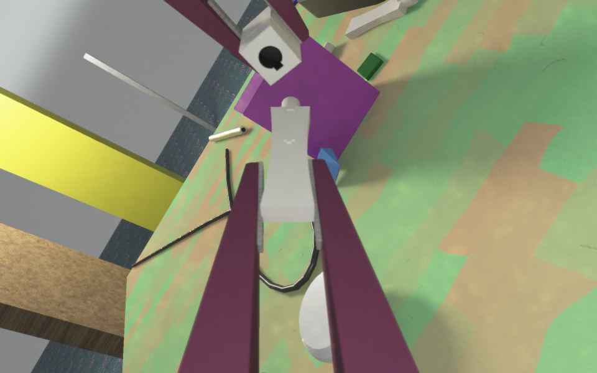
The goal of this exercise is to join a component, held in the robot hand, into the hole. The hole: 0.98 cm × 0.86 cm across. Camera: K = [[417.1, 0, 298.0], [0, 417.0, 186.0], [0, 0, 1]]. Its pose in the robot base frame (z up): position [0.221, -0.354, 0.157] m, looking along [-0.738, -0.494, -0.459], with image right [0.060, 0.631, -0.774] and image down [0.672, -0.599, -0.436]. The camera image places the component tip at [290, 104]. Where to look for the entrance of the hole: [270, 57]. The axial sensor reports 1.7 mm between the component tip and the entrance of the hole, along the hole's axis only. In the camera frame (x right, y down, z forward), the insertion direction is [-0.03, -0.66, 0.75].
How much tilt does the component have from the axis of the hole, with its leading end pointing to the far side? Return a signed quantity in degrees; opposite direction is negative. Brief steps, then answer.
Leading end at [290, 104]
50 mm back along its center line: [288, 180]
If it were straight, that would be at [294, 184]
The difference has a component of 4.1 px to the near side
At about 2.41 px/mm, that's 4.1 / 2.41 = 1.7 mm
Its back end leans asin(1.7 / 50) = 2° that way, so its leading end points to the far side
=> 2

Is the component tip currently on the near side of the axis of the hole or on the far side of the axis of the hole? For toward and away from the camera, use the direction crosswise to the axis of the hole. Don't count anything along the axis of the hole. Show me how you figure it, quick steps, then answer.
Leading end at [290, 104], hole at [270, 57]
Gap along the axis ≈ 1.7 mm
Pushed straight in, it lands at [290, 102]
Its miss has a component of 44.7 px to the far side
Scale that way ≈ 2.33 px/mm
Offset = 44.7 / 2.33 = 19.2 mm
=> Far side

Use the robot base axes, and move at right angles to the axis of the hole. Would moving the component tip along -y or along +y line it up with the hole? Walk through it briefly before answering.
Move right ≈ -7.9 mm, along [0.03, 0.61, -0.79]
Move to the far side ≈ -19.2 mm, along [0.02, -0.79, -0.61]
y: -7.9 × 0.61 + -19.2 × -0.79 = 10.3 mm
=> +y

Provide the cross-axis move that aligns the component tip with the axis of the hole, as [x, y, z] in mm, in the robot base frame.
[-0.6, 10.3, 18.0]

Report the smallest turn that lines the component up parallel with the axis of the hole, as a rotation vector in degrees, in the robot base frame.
[0, 3, 0]

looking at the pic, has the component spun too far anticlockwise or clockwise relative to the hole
clockwise

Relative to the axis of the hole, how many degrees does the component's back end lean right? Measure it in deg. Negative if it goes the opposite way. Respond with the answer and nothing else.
-2
